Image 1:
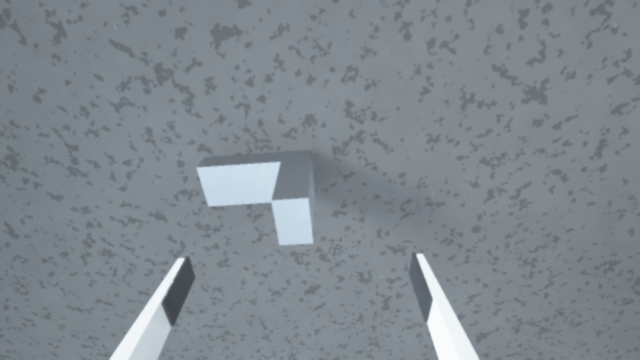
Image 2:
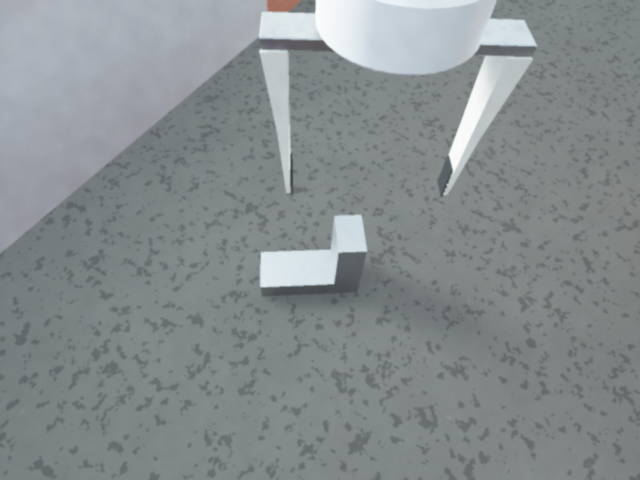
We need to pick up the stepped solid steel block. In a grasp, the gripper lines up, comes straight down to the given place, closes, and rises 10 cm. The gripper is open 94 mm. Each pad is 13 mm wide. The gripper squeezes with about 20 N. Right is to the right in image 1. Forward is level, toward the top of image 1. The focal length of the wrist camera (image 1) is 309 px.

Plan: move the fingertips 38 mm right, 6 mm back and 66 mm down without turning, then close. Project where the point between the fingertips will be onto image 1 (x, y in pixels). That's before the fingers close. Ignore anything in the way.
(367, 194)

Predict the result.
A finger hits the stepped solid steel block on the way in.
